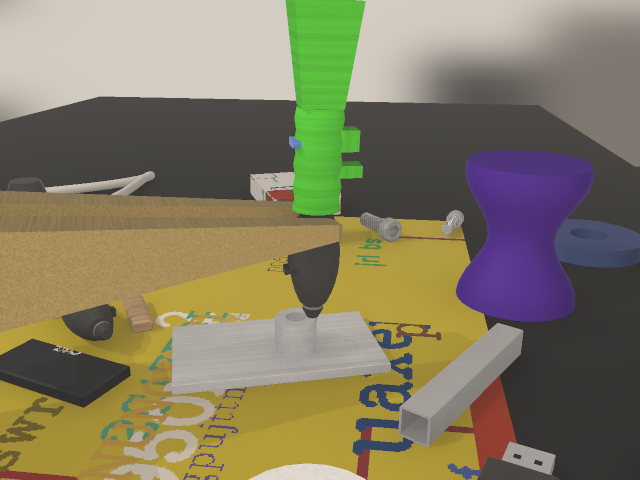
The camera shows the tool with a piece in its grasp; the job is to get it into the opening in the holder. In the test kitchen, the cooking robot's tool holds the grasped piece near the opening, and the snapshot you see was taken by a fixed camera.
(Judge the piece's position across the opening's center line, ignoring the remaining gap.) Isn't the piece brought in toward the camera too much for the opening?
Yes
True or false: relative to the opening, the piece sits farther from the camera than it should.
False
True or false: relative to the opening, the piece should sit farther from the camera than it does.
True
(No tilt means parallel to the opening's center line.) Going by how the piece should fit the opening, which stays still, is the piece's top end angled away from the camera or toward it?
The top end is angled 2.1 degrees toward the camera.
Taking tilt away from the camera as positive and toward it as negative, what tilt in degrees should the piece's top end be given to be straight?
+2.1°
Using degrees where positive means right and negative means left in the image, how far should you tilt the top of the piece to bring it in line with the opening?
-1.8°
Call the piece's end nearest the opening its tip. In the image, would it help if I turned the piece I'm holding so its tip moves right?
Yes
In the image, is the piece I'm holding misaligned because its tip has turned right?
No
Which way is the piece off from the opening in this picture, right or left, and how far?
Right, 5.6 mm
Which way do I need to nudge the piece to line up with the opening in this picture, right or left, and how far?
Left, 5.6 mm
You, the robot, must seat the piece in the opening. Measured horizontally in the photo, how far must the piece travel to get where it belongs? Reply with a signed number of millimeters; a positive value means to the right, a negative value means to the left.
-5.6 mm
